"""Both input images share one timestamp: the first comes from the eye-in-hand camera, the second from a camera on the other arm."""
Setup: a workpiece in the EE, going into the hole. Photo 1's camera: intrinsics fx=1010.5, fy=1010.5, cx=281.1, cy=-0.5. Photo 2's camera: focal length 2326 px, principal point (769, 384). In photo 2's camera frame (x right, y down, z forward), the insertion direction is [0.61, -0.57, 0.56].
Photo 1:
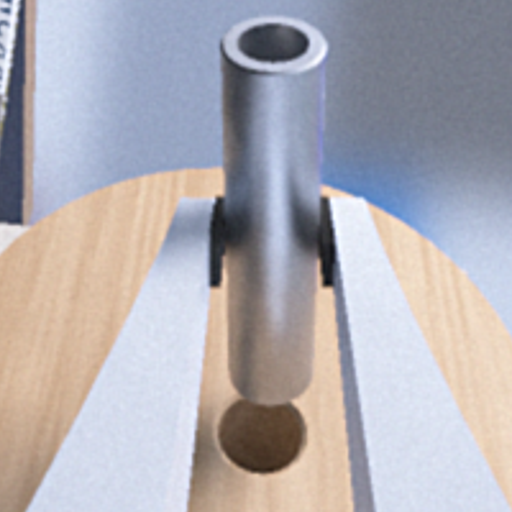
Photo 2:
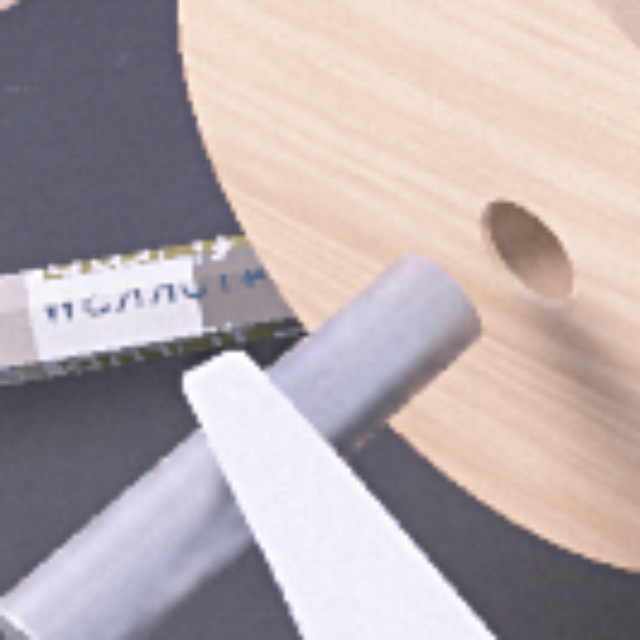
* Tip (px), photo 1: (271, 368)
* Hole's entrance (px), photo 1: (260, 430)
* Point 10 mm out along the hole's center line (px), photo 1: (269, 392)
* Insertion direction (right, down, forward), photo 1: [-0.14, 0.82, 0.55]
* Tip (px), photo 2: (440, 296)
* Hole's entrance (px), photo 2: (527, 255)
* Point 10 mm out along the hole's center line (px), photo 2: (469, 302)
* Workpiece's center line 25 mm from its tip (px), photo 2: (281, 437)
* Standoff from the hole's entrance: 11.3 mm
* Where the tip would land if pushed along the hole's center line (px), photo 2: (506, 243)
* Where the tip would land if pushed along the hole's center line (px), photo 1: (261, 412)
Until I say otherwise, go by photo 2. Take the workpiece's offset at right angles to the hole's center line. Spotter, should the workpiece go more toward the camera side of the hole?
Yes
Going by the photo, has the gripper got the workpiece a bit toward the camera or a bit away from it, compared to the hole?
A bit away from the camera, 2.0 mm.
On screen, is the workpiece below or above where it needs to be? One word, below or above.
above
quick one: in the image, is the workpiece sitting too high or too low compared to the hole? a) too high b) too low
a
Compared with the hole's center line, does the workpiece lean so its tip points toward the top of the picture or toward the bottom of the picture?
Up
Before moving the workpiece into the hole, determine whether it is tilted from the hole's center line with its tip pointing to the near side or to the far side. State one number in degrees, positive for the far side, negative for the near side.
-8
